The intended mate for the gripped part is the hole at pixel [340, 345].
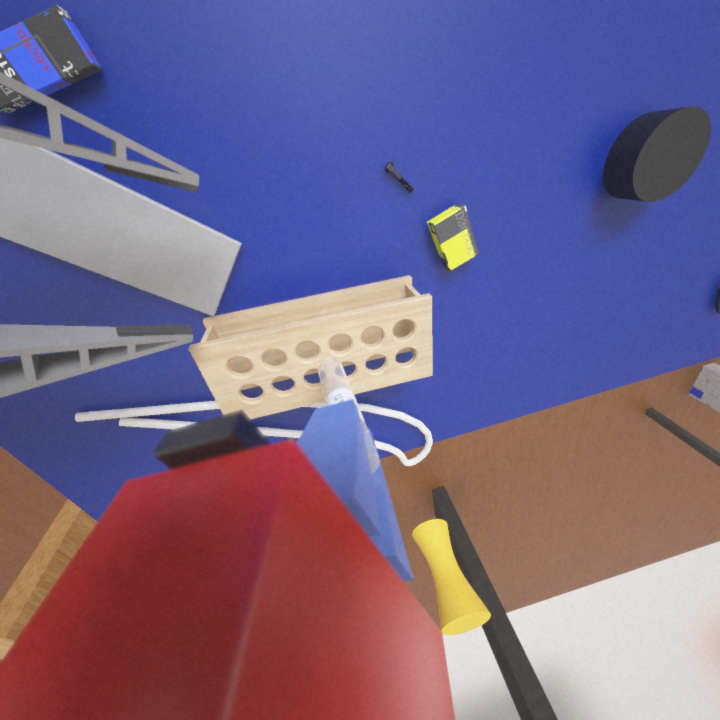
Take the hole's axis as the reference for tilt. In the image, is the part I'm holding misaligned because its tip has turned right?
No

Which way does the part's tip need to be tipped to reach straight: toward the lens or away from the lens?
Toward the lens, by 2°.

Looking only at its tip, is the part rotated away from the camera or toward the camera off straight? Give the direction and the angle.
Away from the camera, 2°

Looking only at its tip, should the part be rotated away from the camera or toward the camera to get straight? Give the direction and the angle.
Toward the camera, 2°

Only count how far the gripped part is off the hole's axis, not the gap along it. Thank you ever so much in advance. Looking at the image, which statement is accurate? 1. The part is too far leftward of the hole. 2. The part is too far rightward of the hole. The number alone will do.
1

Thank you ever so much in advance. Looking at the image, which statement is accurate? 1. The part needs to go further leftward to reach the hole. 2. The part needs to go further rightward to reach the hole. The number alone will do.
2

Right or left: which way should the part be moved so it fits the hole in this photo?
right
